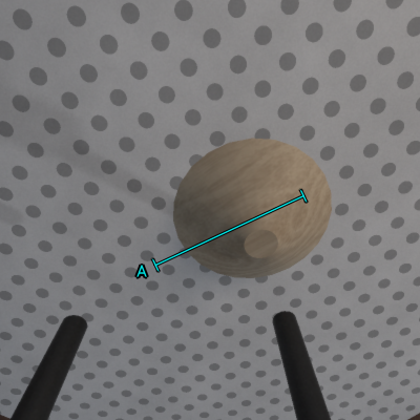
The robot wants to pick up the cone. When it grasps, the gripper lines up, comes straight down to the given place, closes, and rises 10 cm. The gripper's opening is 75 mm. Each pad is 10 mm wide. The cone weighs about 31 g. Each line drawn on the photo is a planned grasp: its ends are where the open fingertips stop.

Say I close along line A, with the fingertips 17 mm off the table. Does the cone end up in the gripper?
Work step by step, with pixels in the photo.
Open fingertips: (155, 265) and (303, 195)
Way in: clear.
The fingers overlap it by 7 mm from their tips.
They meet a corner or a slope.
That's too steep for friction to hold.
Answer: No
